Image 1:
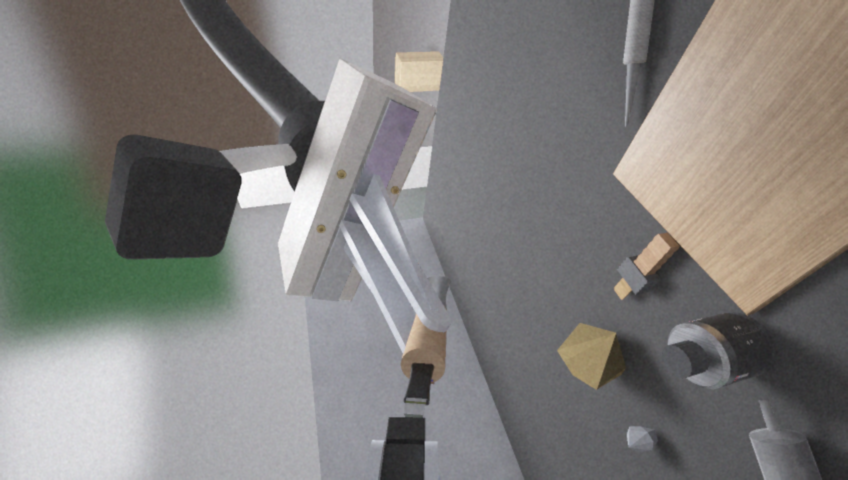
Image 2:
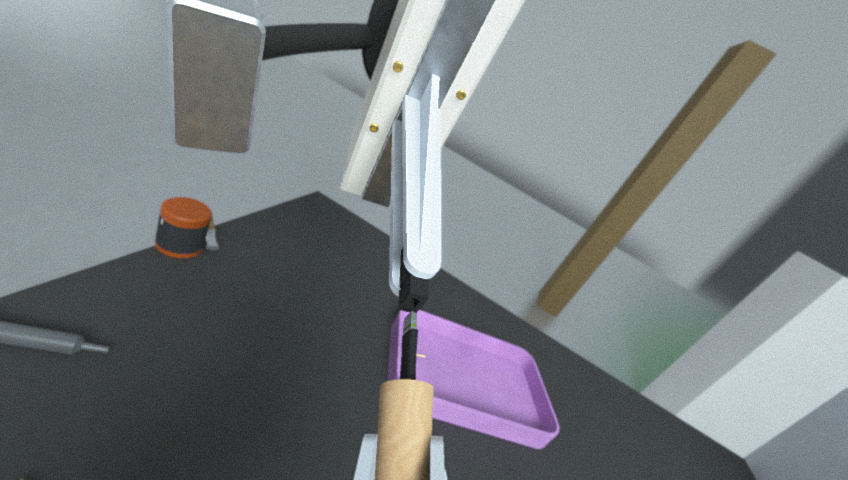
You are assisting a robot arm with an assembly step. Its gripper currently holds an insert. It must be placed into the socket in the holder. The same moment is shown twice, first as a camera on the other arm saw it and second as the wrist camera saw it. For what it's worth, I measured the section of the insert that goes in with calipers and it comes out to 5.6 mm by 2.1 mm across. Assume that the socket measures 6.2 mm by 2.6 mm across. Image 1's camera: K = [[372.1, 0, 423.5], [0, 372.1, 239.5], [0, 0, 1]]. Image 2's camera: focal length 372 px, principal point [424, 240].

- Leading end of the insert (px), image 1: [413, 417]
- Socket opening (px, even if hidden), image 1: [407, 425]
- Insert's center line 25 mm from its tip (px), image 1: [424, 357]
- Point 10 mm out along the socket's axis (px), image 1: [409, 397]
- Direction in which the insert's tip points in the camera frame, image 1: [-0.12, 0.34, -0.93]
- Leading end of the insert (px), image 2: [410, 315]
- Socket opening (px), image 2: [413, 304]
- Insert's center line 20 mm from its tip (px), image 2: [407, 385]
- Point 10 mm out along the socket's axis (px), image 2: [412, 334]
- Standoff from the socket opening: 3 mm
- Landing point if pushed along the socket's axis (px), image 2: [411, 306]
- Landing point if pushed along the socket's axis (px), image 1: [413, 426]
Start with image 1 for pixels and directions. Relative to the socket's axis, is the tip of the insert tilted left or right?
Left
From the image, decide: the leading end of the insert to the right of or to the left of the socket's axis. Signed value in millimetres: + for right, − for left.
2
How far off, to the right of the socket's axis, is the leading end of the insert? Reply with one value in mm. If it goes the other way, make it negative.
2
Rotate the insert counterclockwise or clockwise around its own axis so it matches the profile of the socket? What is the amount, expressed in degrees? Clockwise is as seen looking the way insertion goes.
1.6 deg counterclockwise
